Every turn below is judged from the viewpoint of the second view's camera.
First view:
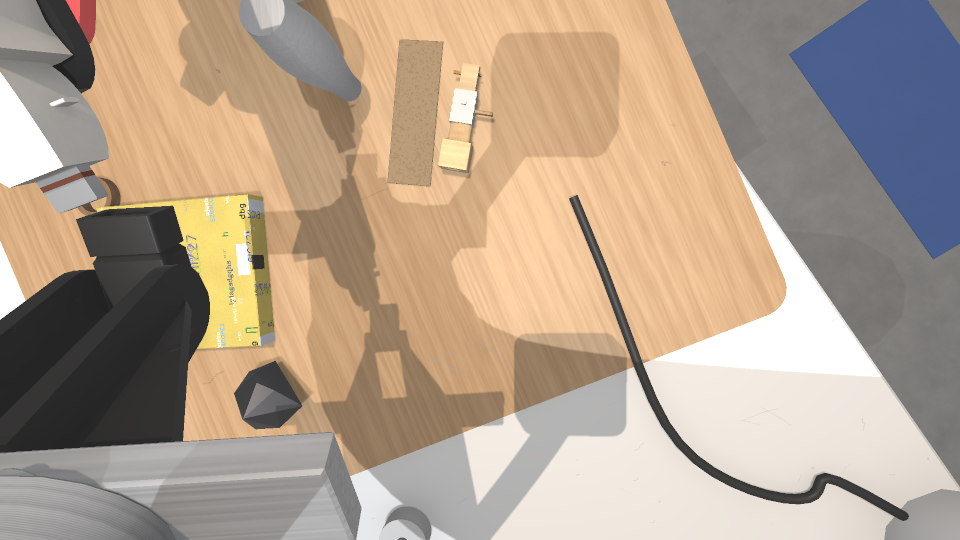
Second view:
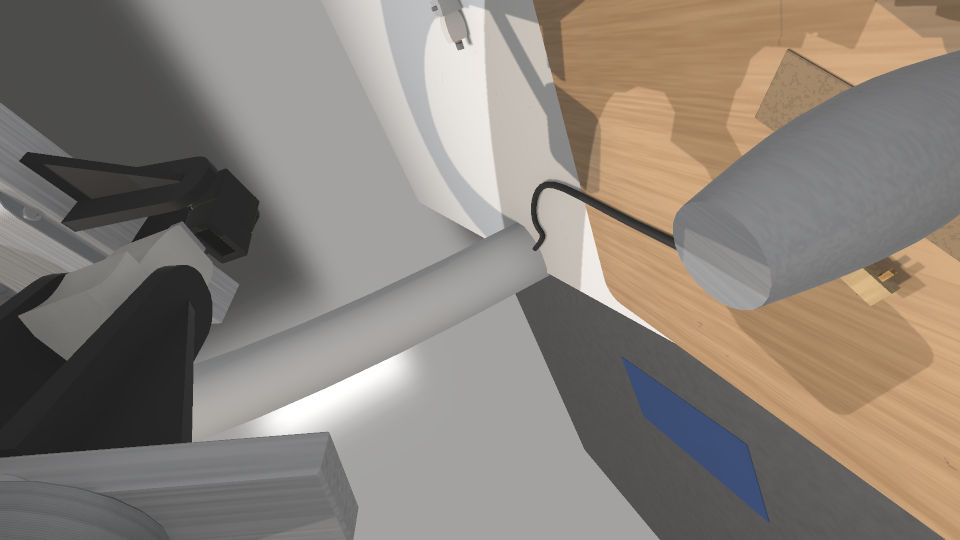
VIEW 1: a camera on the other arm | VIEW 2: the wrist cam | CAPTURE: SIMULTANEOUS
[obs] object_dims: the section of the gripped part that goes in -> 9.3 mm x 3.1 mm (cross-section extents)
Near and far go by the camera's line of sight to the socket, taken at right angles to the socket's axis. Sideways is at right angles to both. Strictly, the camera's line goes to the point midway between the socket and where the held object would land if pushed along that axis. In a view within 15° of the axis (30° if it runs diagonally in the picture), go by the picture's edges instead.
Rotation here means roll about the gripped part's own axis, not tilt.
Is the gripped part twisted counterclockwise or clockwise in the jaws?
Counterclockwise
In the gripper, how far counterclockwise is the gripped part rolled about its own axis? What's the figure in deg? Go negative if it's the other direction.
+17
